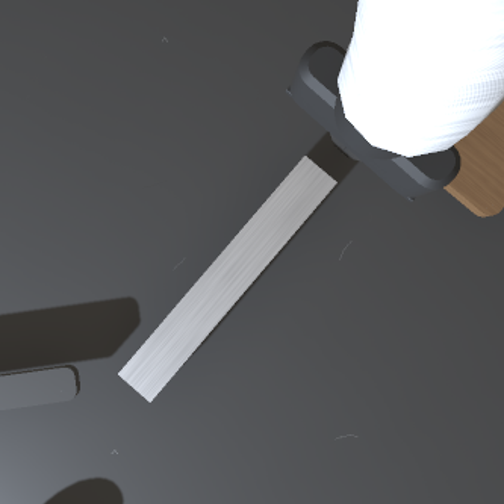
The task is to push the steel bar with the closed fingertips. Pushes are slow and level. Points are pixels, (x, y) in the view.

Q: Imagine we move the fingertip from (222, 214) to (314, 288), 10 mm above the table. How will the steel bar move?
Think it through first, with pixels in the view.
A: In the view, it goes mostly right.
The center of mass is at (228, 277).
The push's line passes above the center of mass.
Pushing right, above the center of mass, turns it clockwise.
Answer: It slides, and turns clockwise by about 40° (seen from above).
